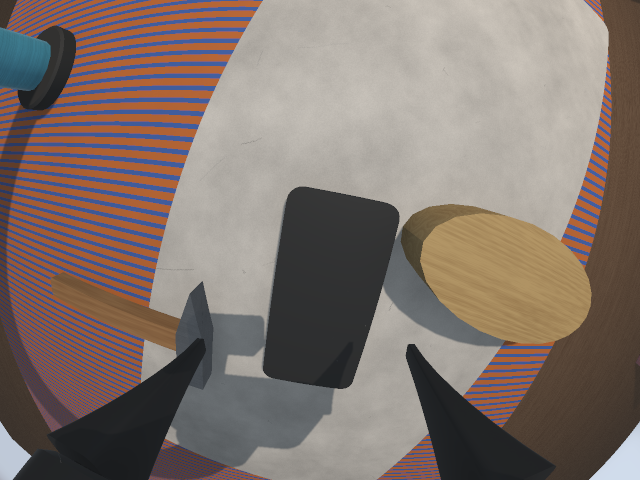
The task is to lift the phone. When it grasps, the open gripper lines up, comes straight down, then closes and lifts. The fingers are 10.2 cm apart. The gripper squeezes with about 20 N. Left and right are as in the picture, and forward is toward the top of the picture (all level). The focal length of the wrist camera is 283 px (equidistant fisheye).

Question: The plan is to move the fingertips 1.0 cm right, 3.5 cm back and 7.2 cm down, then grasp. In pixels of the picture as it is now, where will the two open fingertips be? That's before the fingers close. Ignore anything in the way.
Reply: (258, 331) and (389, 332)

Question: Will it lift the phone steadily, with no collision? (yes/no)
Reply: yes
